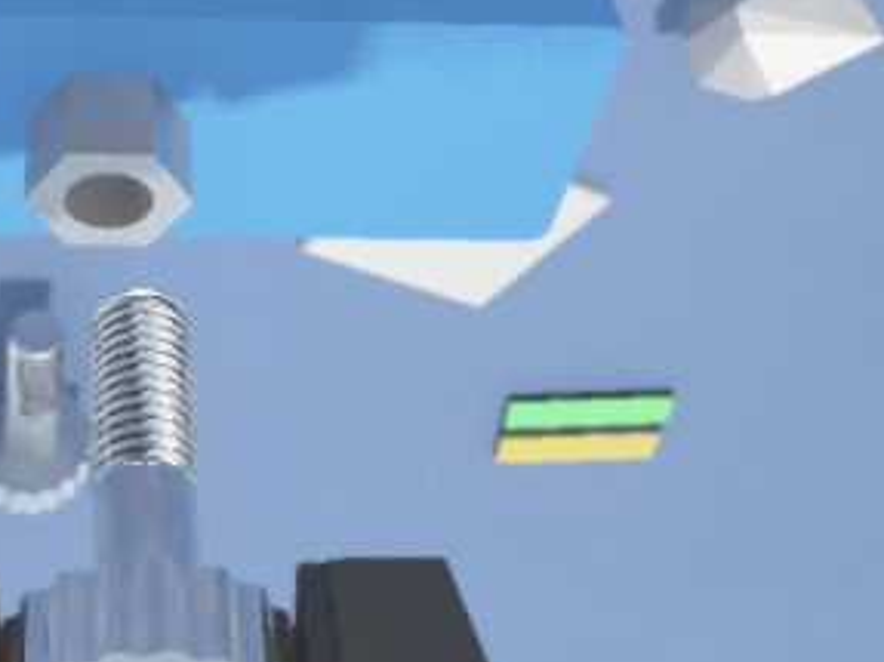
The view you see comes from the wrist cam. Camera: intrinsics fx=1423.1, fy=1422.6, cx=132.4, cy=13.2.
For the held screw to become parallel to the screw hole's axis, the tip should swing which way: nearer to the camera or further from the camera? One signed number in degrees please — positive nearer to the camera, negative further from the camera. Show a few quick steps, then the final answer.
Tip at (141, 320)
30 mm back along its center line: (145, 586)
If it were straight, that would be at (145, 620)
The difference has a component of 27.8 px nearer to the camera
At about 4.87 px/mm, that's 27.8 / 4.87 = 5.7 mm
Its back end leans asin(5.7 / 30) = 11° that way, so its tip points further from the camera
So: +11
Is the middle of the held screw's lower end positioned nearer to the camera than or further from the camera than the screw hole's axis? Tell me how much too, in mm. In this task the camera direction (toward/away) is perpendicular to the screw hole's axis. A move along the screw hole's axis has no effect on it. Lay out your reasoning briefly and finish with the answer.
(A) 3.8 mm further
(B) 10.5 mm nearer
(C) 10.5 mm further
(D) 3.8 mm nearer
Tip at (141, 320), screw hole at (108, 201)
Gap along the axis ≈ 23.0 mm
Pushed straight in, it lands at (138, 144)
Its miss has a component of 57.1 px nearer to the camera
Scale that way ≈ 5.45 px/mm
Offset = 57.1 / 5.45 = 10.5 mm
So: B
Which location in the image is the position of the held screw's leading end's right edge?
(188, 320)
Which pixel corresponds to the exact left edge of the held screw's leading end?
(93, 320)
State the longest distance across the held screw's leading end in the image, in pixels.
95 px
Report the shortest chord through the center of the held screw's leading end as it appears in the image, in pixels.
67 px
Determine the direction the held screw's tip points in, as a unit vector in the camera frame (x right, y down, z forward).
[-0.01, -0.56, 0.83]
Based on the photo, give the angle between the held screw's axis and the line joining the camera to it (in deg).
46°
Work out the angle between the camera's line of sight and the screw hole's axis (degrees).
53°
